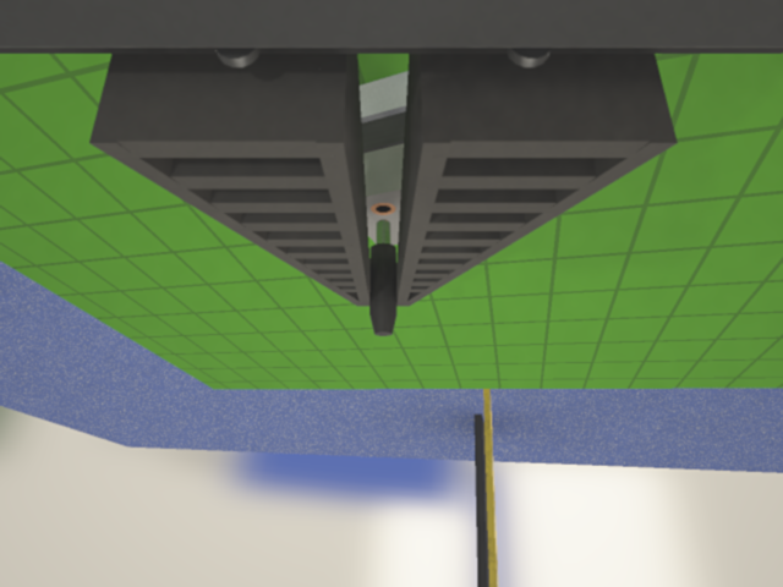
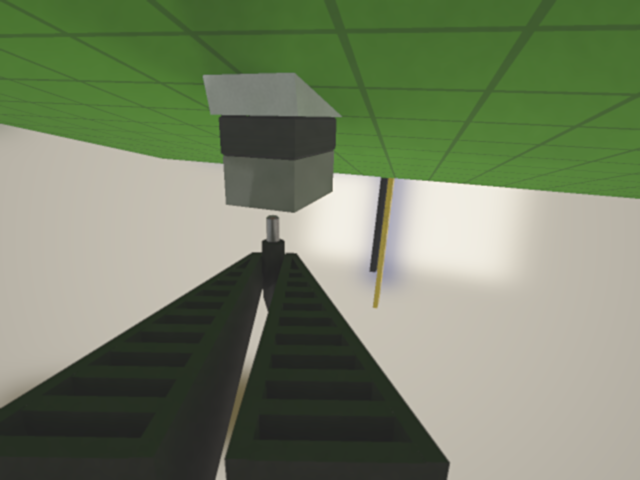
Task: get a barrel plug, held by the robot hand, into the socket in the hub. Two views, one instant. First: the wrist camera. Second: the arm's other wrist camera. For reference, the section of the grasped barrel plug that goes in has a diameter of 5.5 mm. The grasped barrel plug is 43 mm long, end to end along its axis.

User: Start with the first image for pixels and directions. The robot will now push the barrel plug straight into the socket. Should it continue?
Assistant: Yes. It's lined up and straight, so slide it straight in.
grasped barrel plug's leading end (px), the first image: (383, 221)
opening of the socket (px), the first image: (383, 209)
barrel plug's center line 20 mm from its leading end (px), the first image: (383, 271)
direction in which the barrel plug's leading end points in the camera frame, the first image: [0.00, -0.95, 0.32]
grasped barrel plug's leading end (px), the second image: (272, 215)
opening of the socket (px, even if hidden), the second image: (272, 202)
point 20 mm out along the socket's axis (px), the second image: (273, 249)
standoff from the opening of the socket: 5.4 mm
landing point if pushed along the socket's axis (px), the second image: (272, 202)
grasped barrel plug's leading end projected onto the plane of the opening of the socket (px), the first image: (383, 209)
